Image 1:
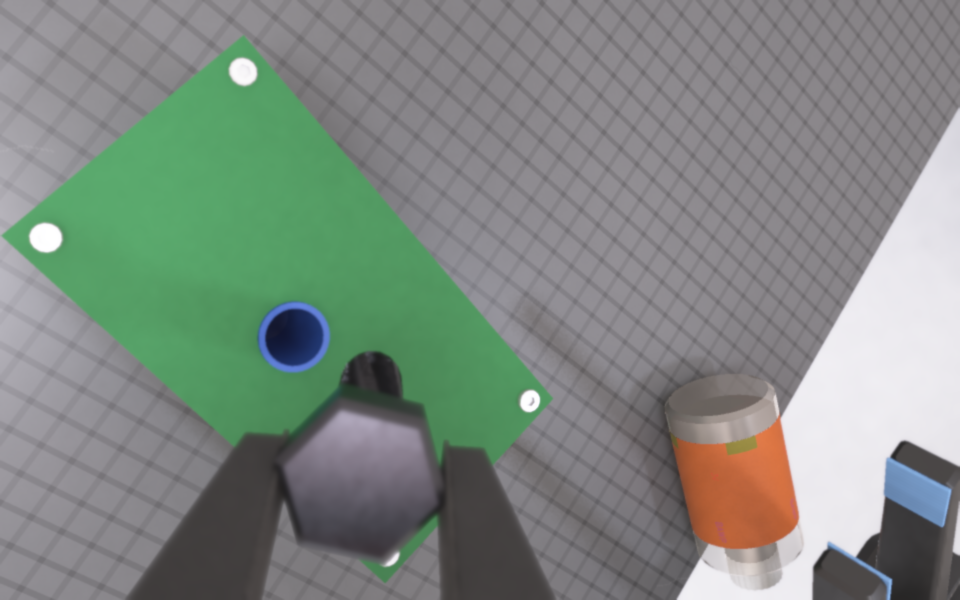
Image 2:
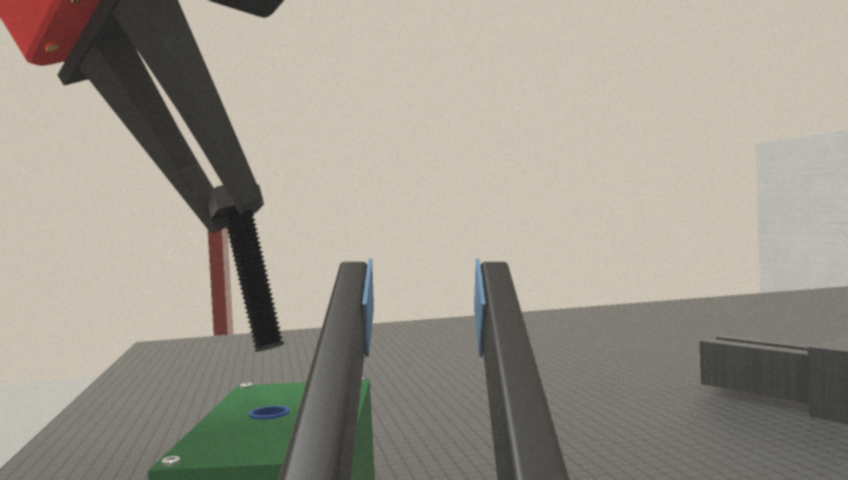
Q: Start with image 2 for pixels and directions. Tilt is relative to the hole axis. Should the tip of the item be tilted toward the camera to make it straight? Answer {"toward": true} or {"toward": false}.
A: {"toward": false}

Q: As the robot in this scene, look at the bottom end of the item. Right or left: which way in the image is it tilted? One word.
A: right

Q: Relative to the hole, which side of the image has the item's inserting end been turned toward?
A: Right

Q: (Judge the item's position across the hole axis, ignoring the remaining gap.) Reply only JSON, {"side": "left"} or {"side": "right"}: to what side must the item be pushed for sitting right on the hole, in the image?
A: {"side": "left"}

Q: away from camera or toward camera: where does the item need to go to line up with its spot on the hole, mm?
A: away from camera, 10.5 mm

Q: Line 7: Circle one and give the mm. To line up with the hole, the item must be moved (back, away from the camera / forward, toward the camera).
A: Back, away from the camera, 10.5 mm
